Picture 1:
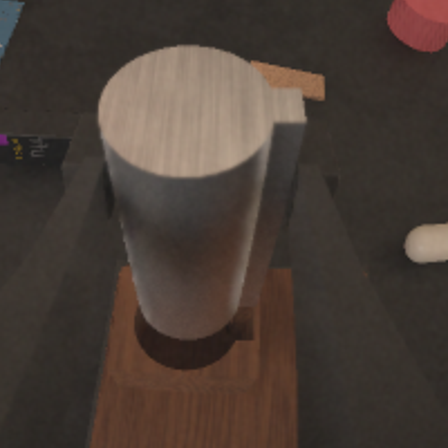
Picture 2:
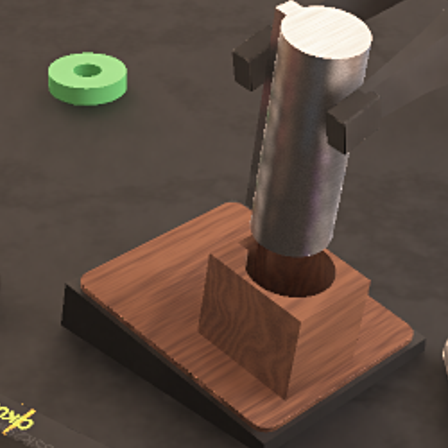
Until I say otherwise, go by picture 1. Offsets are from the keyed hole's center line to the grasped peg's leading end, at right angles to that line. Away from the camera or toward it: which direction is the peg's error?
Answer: Away from the camera.

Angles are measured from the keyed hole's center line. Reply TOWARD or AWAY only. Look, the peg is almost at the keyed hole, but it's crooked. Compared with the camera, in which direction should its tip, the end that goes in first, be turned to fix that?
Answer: AWAY

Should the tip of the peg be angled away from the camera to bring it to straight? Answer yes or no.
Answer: yes

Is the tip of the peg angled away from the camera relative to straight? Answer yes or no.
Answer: no
